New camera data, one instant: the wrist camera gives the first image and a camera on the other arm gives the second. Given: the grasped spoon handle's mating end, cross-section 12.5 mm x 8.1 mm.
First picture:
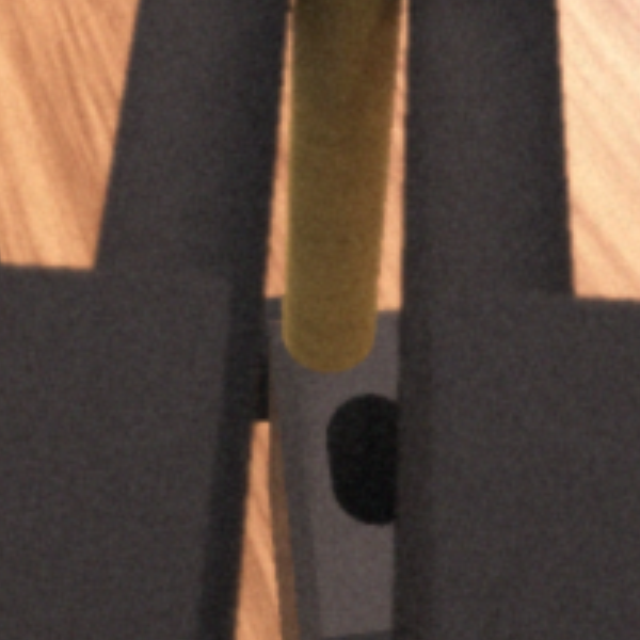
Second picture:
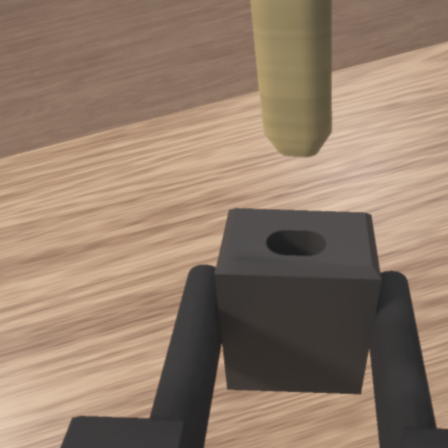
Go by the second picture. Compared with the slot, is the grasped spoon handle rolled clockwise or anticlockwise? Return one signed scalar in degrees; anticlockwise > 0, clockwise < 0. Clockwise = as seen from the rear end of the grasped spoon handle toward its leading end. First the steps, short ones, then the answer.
Across its leading end, its midline runs from (279, 149) to (318, 152)
Matched to the slot, that would run from (278, 151) to (318, 150)
So it's rolled about 12° clockwise
Answer: -12
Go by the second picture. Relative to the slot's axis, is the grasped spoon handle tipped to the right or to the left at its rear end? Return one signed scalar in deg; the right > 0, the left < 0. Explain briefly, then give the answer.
Leading end at (298, 150)
20 mm back along its center line: (292, 36)
If it were straight, that would be at (301, 36)
The difference has a component of 9.1 px to the left
At about 6.29 px/mm, that's 9.1 / 6.29 = 1.4 mm
Its rear end leans asin(1.4 / 20) = 4° that way, so its leading end points to the right
Answer: -4
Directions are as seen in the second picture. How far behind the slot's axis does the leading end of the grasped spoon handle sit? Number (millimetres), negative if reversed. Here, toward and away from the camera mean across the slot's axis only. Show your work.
The second picture: leading end at (298, 150), slot at (296, 242)
The first picture: leading end at (329, 335), slot at (374, 458)
Let g be the gap along the axis, d the offset away from the second picture's camera, and s the offset to the right in the second picture
s ≈ -0.1 mm
In the second picture it looks 16.9 mm out along the axis: 0.79 g + 0.62 d = 16.9
In the first picture it looks -5.1 mm across the axis (right is positive): 0.97 d + 0.23 s = -5.1
Solving: g = 25.5 mm, d = -5.2 mm
Answer: -5.2
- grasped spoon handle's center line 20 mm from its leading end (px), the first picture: (337, 199)
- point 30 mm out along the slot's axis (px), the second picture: (299, 116)
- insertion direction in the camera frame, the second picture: [-0.02, 0.76, 0.65]
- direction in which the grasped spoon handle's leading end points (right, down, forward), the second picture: [0.05, 0.77, 0.63]
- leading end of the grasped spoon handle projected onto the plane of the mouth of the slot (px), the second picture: (295, 257)
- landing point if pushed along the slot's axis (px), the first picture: (323, 463)
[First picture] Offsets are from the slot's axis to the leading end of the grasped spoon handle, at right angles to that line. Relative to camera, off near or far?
Near
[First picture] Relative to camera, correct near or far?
Far
